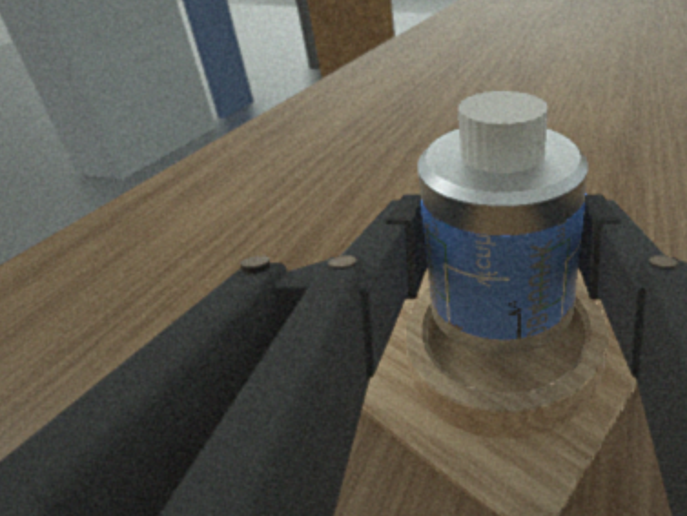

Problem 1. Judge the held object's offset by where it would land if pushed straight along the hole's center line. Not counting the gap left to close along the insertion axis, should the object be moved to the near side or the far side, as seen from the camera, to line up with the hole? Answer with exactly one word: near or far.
near
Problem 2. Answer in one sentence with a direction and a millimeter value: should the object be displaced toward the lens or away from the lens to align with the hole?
It should be displaced 5 mm toward the lens.
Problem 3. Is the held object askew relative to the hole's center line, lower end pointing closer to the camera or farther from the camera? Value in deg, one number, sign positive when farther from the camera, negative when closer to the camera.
0
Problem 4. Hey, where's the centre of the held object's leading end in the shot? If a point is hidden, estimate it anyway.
(502, 303)
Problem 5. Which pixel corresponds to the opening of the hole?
(506, 322)
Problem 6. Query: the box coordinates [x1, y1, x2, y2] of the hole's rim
[427, 271, 585, 388]
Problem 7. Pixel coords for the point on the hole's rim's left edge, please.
(428, 322)
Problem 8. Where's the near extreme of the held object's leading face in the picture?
(502, 353)
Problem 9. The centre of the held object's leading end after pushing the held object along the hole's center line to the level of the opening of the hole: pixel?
(502, 309)
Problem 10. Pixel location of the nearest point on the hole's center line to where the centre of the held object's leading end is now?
(506, 316)
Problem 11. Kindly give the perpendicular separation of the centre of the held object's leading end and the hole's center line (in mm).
5
